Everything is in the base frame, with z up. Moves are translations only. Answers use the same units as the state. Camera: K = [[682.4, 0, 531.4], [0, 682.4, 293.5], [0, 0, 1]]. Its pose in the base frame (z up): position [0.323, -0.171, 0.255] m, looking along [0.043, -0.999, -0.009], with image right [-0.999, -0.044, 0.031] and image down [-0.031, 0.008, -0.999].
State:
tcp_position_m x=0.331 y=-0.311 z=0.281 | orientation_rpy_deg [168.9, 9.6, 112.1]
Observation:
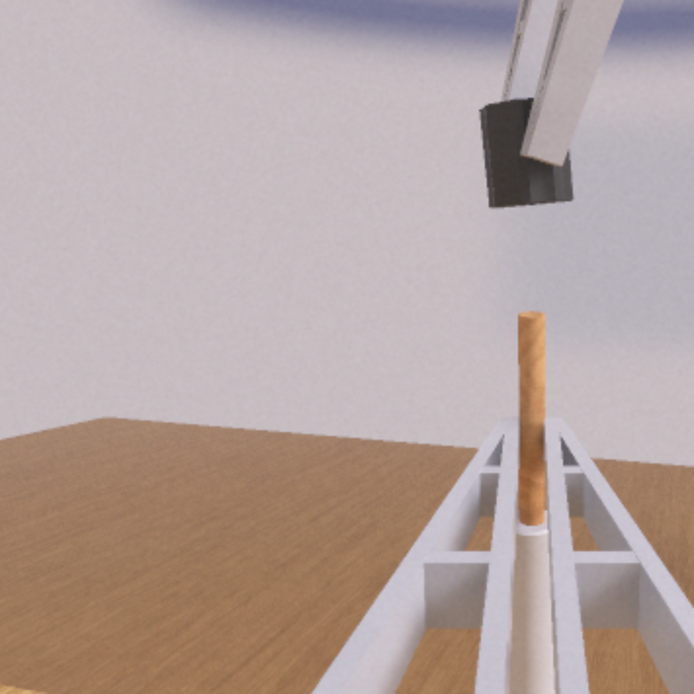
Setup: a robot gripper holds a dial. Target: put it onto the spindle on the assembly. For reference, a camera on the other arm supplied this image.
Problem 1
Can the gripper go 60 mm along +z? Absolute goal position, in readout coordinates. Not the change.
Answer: x=0.331 y=-0.311 z=0.341
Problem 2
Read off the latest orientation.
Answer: [168.9, 9.6, 112.1]
